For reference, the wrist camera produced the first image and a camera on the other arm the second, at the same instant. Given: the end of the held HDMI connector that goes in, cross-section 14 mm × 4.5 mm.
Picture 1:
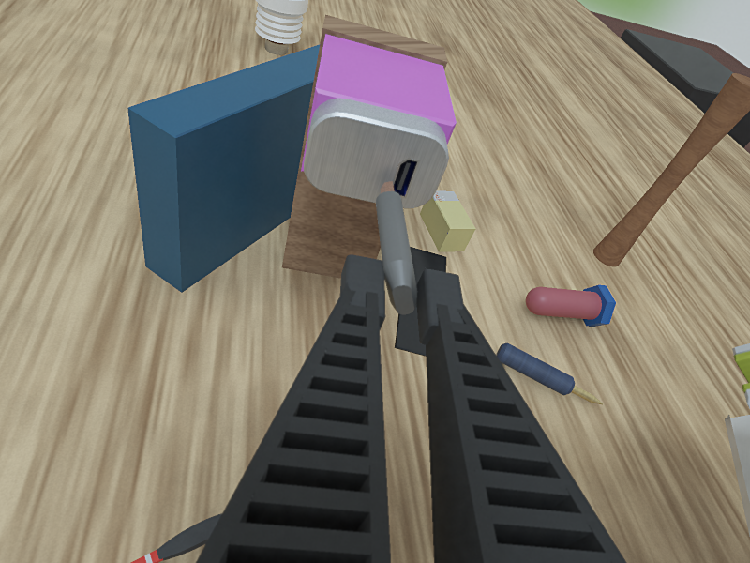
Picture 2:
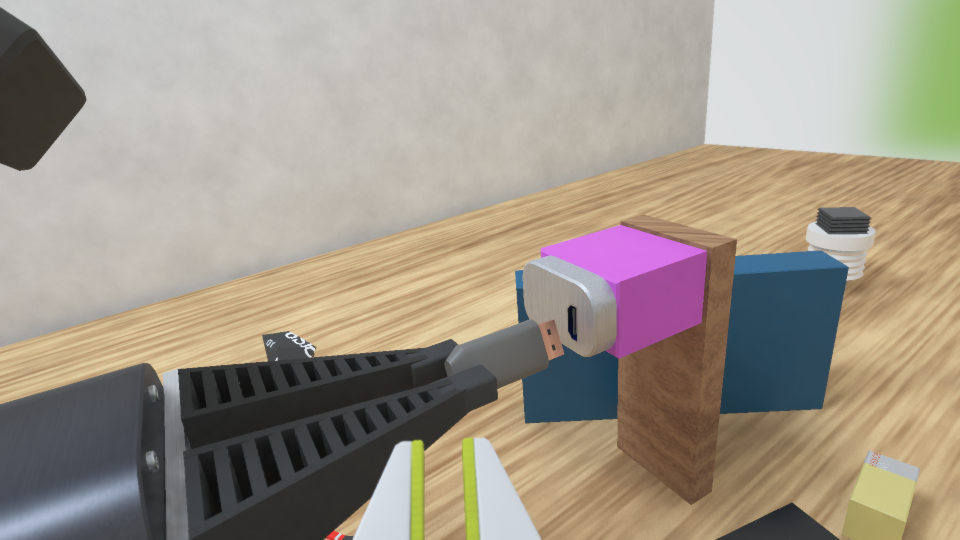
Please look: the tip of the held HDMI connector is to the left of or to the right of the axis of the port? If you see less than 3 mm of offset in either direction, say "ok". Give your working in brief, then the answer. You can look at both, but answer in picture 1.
Tip at [389, 198], port at [403, 178]
Gap along the axis ≈ 5.1 mm
Pushed straight in, it lands at [388, 189]
Its miss has a component of 15.6 px left
Scale that way ≈ 2.87 px/mm
Offset = 15.6 / 2.87 = 5.4 mm
So: left
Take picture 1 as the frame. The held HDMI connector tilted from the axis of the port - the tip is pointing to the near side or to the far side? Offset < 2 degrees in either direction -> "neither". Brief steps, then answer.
Tip at [389, 198]
30 mm back along its center line: [397, 257]
If it were straight, that would be at [391, 258]
The difference has a component of 1.1 px to the near side
At about 2.4 px/mm, that's 1.1 / 2.4 = 0.5 mm
Its rear end leans asin(0.5 / 30) = 1° that way, so its tip points to the far side
So: neither
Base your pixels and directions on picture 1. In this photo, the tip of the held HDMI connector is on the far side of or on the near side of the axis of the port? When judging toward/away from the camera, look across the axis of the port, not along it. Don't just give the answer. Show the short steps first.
Picture 1: tip at [389, 198], port at [403, 178]
Picture 2: tip at [556, 336], port at [572, 322]
Let g be the gap along the axis, d the offset away from picture 1's camera, and s the offset to the right in picture 1
s ≈ -5.4 mm
In picture 1 it looks 6.5 mm out along the axis: 0.57 g + 0.82 d + 0.02 s = 6.5
In picture 2 it looks 7.8 mm out along the axis: 0.84 g + 0.14 d - 0.53 s = 7.8
Solving: g = 5.1 mm, d = 4.5 mm
So: far side
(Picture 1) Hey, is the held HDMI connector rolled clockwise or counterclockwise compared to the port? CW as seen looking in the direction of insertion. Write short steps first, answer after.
Across its tip, its midline runs from [382, 199] to [395, 197]
Matched to the port, that would run from [382, 197] to [395, 199]
So it's rolled about 25° counterclockwise
So: counterclockwise
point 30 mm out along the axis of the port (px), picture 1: [407, 235]
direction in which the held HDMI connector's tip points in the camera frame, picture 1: [-0.06, -0.71, 0.70]
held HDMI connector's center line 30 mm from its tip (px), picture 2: [493, 361]
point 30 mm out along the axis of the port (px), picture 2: [506, 347]
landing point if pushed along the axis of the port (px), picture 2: [566, 332]
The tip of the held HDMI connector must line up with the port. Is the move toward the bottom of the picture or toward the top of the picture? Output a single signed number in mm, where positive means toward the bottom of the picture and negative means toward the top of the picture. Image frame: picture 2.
-2.9
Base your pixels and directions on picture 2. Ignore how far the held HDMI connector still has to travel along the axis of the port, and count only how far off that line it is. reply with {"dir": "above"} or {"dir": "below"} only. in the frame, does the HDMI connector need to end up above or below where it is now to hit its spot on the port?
{"dir": "above"}
